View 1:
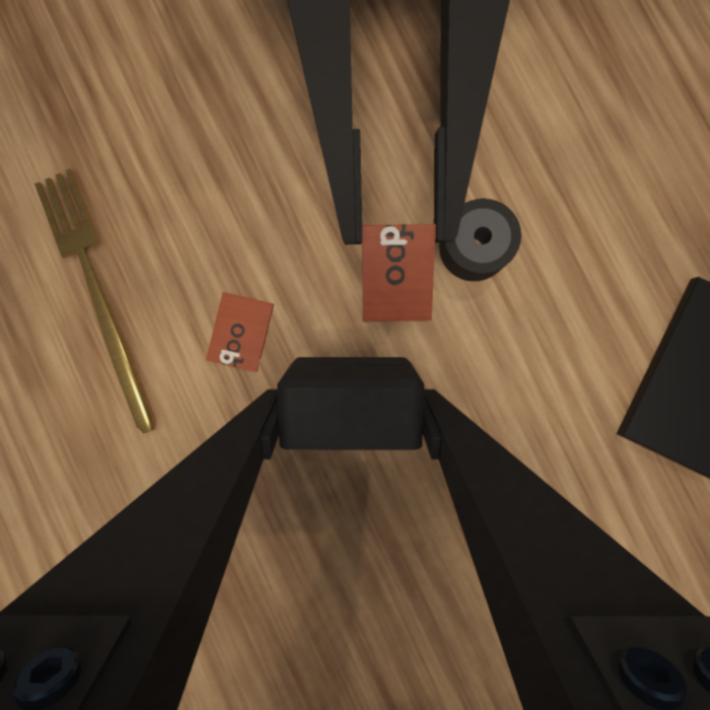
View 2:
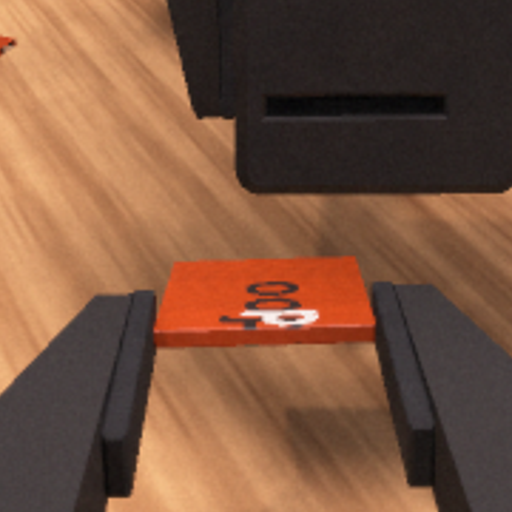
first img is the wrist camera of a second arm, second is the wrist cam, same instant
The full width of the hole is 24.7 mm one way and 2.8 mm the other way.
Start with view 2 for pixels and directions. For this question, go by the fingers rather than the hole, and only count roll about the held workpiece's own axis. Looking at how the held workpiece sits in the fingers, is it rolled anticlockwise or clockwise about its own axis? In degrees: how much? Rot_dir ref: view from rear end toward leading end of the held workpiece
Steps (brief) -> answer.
Across its leading end, its midline runs from (175, 268) to (355, 263)
Square in the fingers, that would run from (175, 269) to (355, 263)
So it's rolled about 0°
=> 0°

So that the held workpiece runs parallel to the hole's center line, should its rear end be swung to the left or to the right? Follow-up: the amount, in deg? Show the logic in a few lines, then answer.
Leading end at (265, 266)
30 mm back along its center line: (264, 331)
If it were straight, that would be at (261, 352)
The difference has a component of 3.4 px to the right
At about 9.11 px/mm, that's 3.4 / 9.11 = 0.4 mm
Its rear end leans asin(0.4 / 30) = 1° that way, so its leading end points to the left
=> left, 1°

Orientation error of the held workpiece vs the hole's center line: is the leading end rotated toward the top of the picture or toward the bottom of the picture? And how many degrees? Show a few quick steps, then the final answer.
Leading end at (265, 266)
30 mm back along its center line: (264, 331)
If it were straight, that would be at (261, 352)
The difference has a component of 20.6 px toward the top of the picture
At about 8.53 px/mm, that's 20.6 / 8.53 = 2.4 mm
Its rear end leans asin(2.4 / 30) = 5° that way, so its leading end points toward the bottom of the picture
=> down, 5°

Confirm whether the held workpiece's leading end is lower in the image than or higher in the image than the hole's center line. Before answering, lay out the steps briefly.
Leading end at (265, 266), hole at (355, 106)
Gap along the axis ≈ 11.2 mm
Pushed straight in, it lands at (266, 241)
Its miss has a component of 135.4 px toward the bottom of the picture
Scale that way ≈ 6.94 px/mm
Offset = 135.4 / 6.94 = 19.5 mm
=> lower
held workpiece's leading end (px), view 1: (396, 320)
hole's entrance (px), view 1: (362, 364)
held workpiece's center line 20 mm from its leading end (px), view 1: (397, 262)
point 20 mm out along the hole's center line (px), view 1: (362, 299)
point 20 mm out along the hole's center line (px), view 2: (364, 137)
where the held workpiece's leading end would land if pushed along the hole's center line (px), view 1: (396, 352)
